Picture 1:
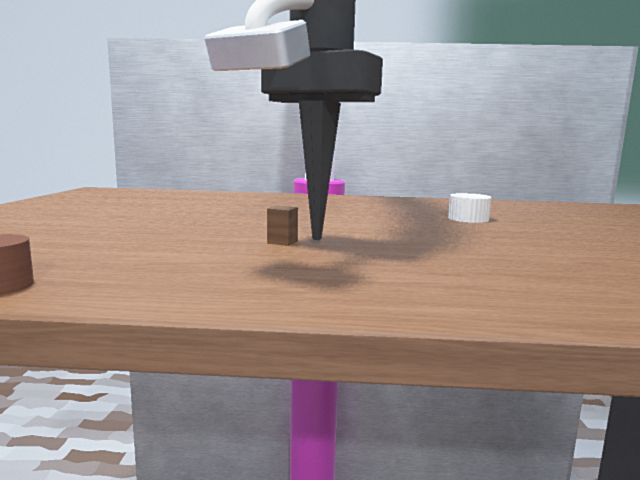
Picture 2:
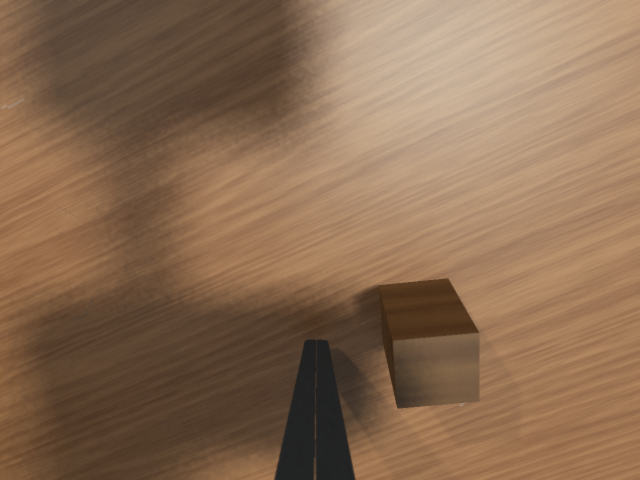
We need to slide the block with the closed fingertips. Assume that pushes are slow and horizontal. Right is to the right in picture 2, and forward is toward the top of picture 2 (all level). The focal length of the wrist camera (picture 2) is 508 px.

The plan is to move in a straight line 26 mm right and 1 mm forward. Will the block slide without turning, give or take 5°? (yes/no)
no

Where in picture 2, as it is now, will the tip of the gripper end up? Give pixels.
(400, 341)

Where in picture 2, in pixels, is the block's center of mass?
(424, 338)

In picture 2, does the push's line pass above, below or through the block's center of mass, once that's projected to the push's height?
Below it
